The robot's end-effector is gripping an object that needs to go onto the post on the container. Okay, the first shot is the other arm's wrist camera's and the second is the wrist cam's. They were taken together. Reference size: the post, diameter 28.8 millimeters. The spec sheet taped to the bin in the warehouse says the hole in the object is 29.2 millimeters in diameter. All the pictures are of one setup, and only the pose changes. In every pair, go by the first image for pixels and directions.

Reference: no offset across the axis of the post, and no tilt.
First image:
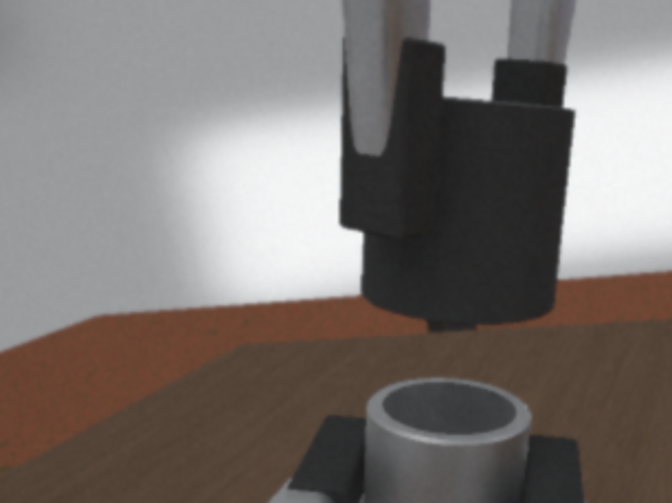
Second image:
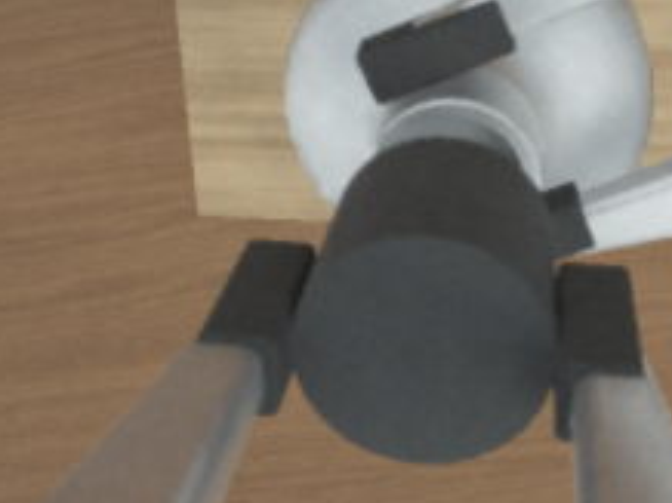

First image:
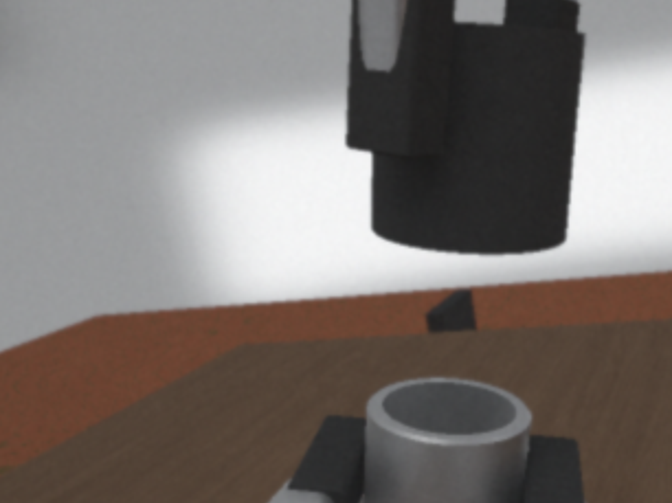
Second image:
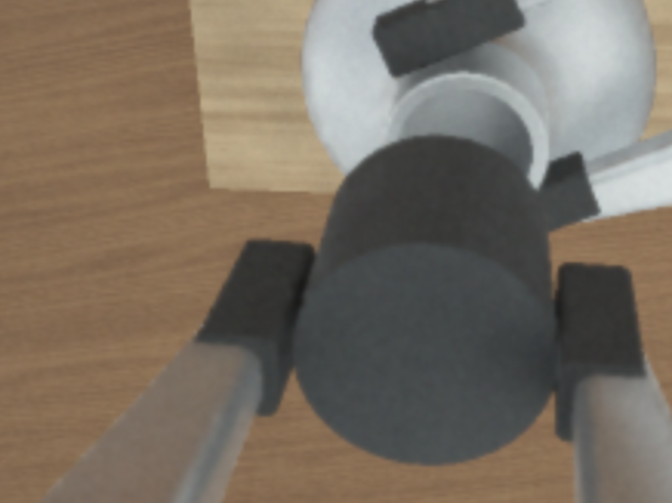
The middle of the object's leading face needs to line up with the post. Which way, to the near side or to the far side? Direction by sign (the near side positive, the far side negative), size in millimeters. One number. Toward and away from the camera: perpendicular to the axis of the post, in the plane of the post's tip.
+1.8
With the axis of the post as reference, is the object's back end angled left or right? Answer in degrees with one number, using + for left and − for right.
+2
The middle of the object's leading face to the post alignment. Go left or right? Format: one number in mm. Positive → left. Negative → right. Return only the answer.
+1.0
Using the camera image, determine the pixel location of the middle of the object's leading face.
(469, 233)
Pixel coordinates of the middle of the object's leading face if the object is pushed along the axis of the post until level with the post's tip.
(456, 403)
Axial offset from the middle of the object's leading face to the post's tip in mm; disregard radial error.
30.5 mm

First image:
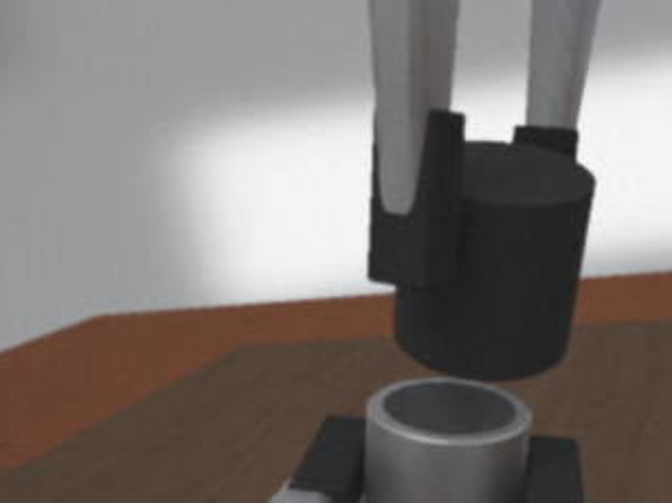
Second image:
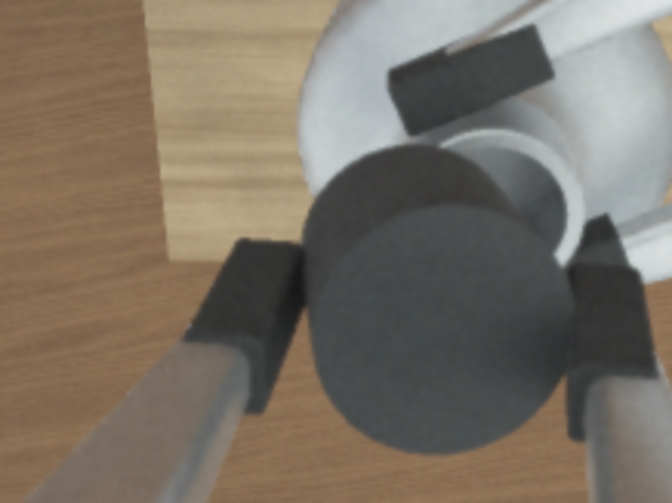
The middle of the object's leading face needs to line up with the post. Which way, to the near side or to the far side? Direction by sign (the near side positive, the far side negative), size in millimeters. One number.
+11.6
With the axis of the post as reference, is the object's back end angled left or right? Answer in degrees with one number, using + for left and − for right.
-1
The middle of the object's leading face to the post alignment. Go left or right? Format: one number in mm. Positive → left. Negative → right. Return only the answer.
+4.5
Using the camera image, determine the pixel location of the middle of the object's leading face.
(480, 334)
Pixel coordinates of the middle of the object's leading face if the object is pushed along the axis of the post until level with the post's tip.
(476, 384)
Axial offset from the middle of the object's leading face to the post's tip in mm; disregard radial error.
10.1 mm

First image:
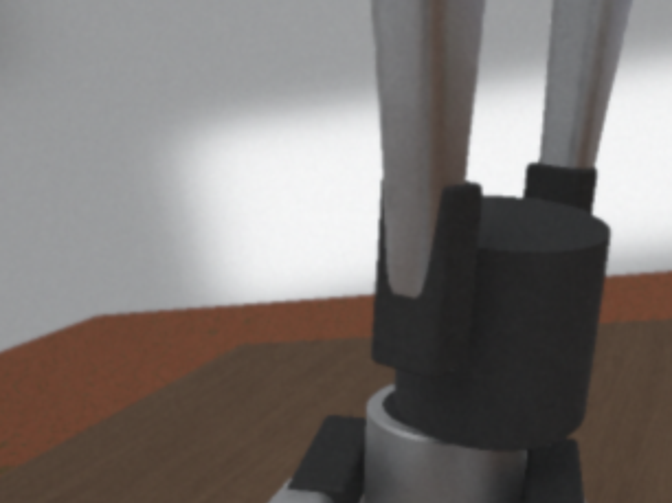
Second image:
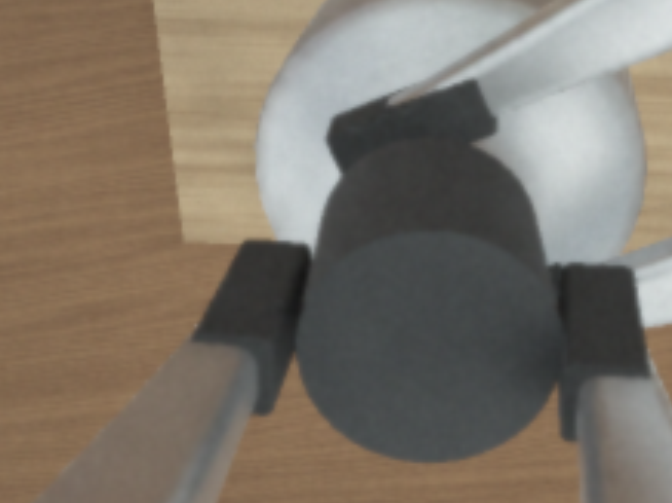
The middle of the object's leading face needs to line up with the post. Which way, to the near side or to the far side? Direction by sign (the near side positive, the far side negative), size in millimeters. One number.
-3.5
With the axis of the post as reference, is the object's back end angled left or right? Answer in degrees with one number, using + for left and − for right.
0
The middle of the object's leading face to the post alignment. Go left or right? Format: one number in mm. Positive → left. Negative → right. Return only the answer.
+6.8
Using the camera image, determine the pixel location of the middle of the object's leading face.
(490, 401)
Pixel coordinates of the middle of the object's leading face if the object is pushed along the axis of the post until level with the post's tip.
(488, 417)
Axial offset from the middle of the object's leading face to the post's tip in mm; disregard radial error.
3.0 mm

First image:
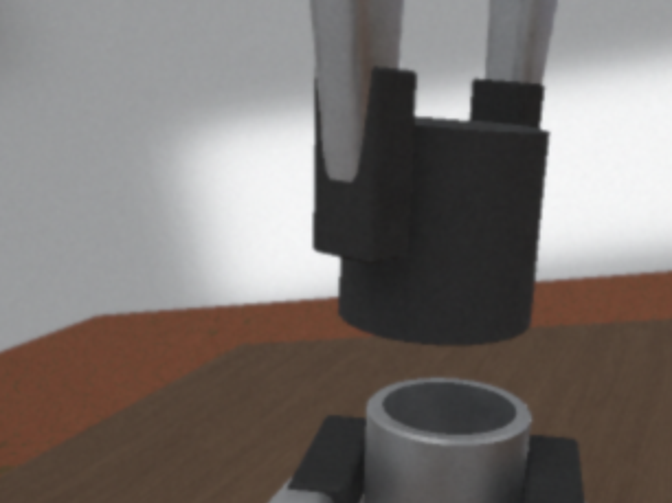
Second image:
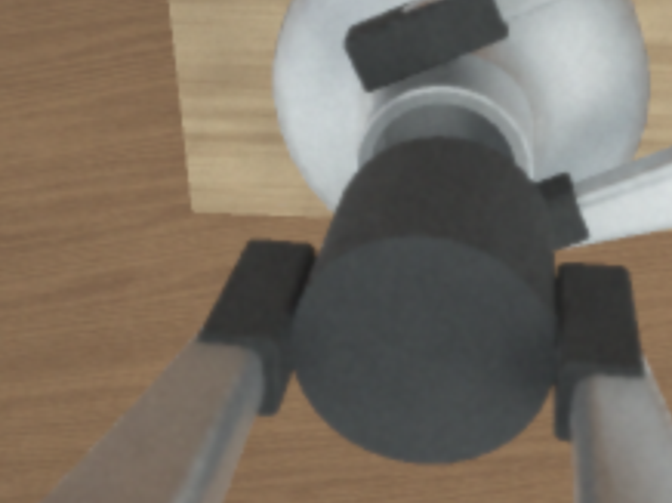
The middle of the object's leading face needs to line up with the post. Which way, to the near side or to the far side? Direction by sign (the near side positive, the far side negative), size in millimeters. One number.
+0.4
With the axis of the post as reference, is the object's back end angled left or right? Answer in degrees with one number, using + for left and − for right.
0
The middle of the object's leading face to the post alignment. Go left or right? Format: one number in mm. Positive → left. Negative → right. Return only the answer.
-3.6
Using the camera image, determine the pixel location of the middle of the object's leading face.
(435, 315)
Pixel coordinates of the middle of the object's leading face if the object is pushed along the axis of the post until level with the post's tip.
(429, 404)
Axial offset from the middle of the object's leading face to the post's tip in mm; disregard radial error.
16.2 mm
